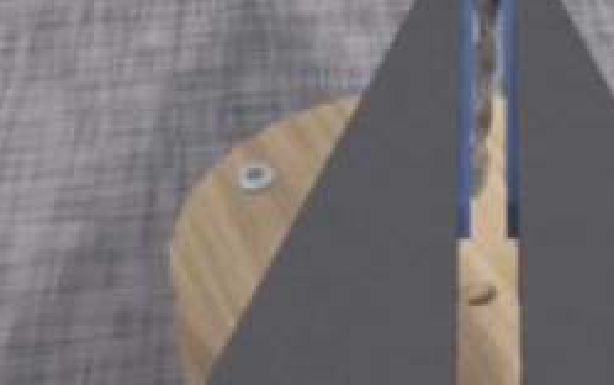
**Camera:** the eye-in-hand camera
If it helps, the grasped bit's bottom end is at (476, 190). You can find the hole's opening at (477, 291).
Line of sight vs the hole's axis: 48 deg
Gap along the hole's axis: 7.6 mm
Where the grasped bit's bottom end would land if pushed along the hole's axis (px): (476, 238)

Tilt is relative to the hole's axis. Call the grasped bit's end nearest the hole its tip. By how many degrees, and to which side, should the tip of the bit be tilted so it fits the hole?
3° to the right

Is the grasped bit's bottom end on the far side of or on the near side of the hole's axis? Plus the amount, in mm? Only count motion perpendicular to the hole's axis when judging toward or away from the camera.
9.6 mm to the far side

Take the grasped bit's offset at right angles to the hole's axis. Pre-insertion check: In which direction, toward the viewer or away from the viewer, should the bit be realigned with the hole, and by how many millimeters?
Toward the viewer, 9.6 mm
